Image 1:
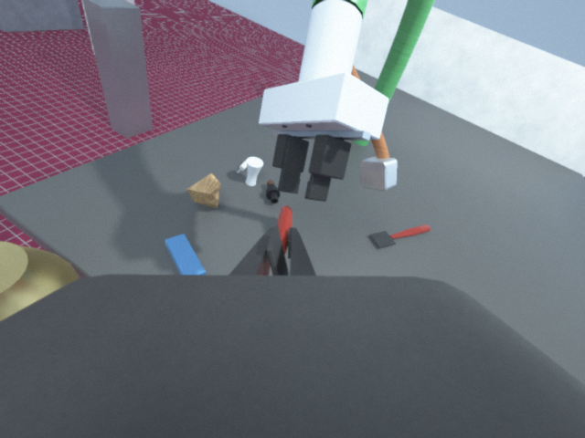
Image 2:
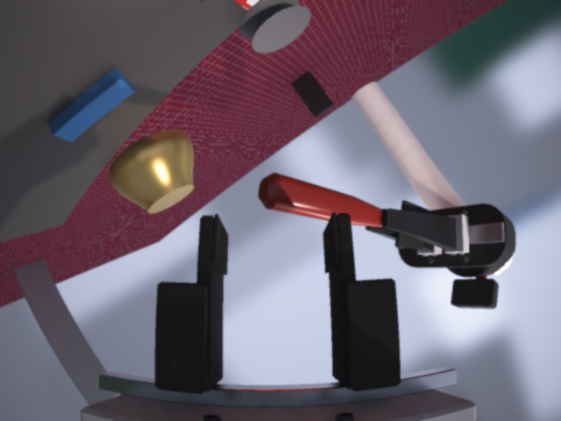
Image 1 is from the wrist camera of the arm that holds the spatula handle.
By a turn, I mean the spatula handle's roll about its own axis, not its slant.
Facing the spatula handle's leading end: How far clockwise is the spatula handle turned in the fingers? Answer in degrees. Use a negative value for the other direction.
12

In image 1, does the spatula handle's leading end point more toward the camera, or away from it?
Away
